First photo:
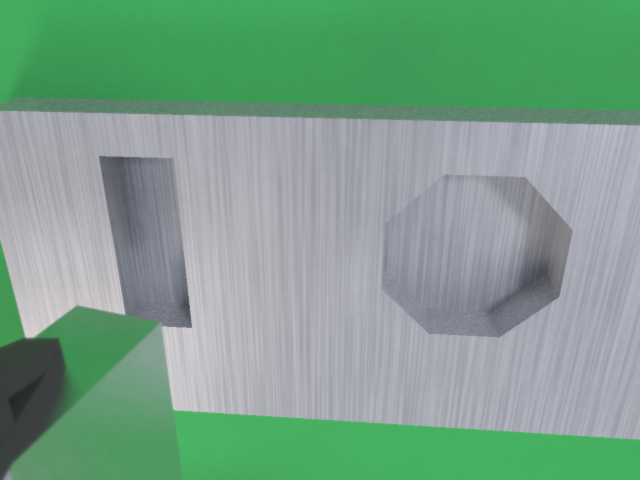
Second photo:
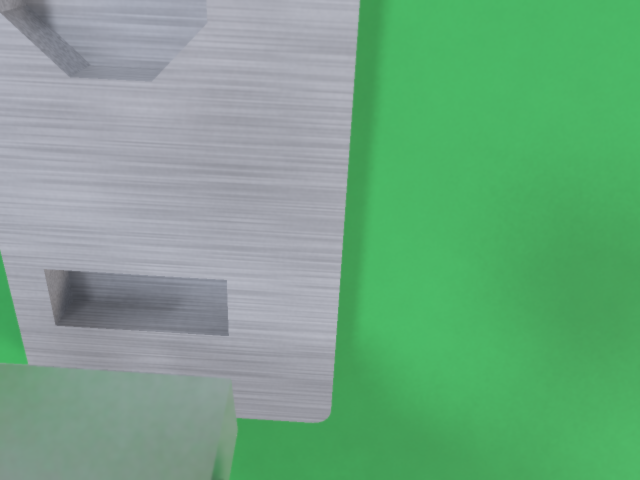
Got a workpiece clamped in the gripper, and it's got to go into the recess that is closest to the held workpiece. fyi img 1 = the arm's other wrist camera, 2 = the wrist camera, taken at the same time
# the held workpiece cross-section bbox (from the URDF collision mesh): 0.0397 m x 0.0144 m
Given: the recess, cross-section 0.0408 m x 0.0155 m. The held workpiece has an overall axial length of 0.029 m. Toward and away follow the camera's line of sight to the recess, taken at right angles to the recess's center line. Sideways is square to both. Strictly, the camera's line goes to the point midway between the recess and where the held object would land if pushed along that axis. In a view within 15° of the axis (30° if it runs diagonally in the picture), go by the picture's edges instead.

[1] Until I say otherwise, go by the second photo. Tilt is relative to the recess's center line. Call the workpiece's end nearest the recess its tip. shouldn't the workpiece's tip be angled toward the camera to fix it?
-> no
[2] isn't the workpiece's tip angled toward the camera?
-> yes
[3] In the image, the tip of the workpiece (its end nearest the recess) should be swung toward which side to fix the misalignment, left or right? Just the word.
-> right
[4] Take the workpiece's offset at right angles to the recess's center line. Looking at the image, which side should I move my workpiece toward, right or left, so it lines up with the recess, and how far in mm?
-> Left, 3.0 mm
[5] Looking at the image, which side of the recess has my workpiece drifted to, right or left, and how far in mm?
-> Right, 3.0 mm
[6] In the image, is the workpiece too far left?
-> No
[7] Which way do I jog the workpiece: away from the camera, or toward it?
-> away
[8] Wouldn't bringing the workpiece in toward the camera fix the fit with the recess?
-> No
